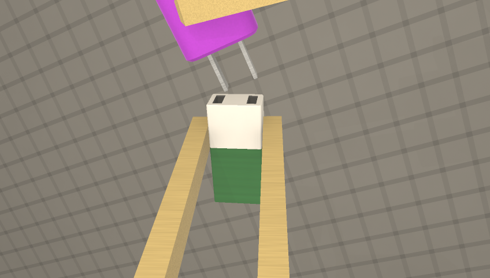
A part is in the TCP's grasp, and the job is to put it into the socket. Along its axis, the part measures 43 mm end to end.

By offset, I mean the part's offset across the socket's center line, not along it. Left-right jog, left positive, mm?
2.5 mm
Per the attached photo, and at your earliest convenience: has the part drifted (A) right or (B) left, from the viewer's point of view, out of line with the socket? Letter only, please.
A
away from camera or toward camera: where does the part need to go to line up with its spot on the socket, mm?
toward camera, 10.6 mm
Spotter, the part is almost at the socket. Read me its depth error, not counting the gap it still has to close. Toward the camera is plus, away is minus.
-10.6 mm
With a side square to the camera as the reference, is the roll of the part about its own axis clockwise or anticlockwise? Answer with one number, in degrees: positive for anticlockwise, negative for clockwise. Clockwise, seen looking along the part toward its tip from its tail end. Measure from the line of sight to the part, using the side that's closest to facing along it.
-8
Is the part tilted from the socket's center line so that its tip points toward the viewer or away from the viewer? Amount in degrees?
toward, 2 degrees
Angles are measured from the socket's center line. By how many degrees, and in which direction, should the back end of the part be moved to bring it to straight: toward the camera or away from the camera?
2°, toward the camera
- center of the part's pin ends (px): (241, 83)
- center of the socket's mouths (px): (235, 99)
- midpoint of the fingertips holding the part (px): (190, 3)
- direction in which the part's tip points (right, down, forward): [0.40, 0.83, 0.39]
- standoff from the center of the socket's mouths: 2.7 mm
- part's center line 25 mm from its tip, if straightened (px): (238, 17)
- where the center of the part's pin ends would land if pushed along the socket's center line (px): (241, 89)
